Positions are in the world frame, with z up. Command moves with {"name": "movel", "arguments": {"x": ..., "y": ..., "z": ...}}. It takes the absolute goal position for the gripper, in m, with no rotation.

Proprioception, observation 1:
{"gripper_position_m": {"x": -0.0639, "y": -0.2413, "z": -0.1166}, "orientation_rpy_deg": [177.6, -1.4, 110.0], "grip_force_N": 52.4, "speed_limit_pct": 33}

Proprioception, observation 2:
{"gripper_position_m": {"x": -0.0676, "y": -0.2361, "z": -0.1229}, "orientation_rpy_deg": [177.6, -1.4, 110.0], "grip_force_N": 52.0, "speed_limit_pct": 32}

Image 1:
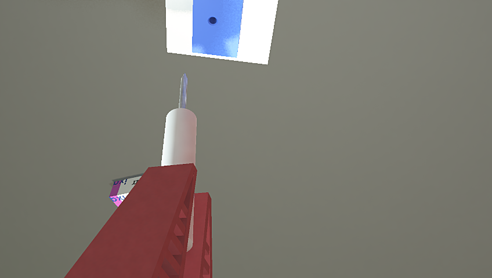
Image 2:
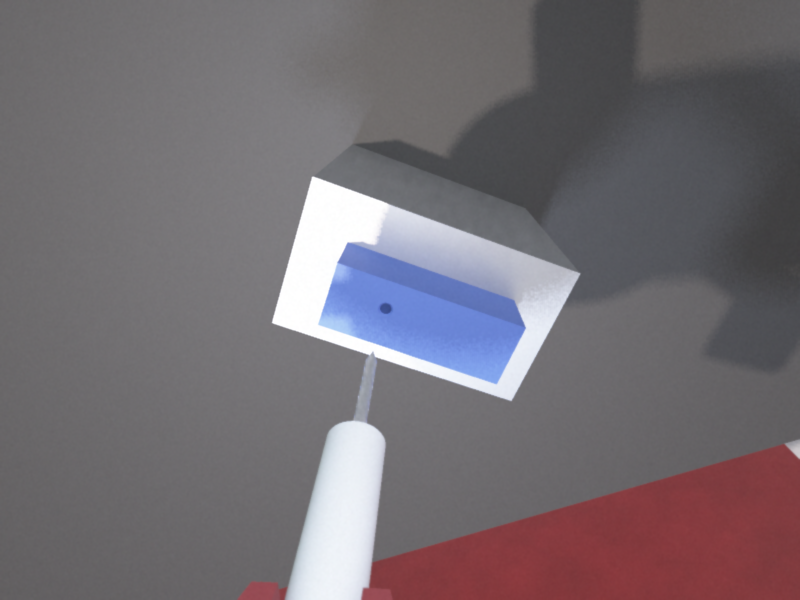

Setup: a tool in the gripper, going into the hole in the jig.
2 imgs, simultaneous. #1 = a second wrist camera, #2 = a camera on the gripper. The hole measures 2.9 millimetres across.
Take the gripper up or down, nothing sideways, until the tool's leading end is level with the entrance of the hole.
{"name": "movel", "arguments": {"x": -0.0676, "y": -0.2361, "z": -0.1540}}

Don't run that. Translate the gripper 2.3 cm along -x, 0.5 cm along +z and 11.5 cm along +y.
{"name": "movel", "arguments": {"x": -0.0906, "y": -0.1211, "z": -0.1179}}

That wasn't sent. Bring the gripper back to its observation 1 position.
{"name": "movel", "arguments": {"x": -0.0639, "y": -0.2413, "z": -0.1166}}
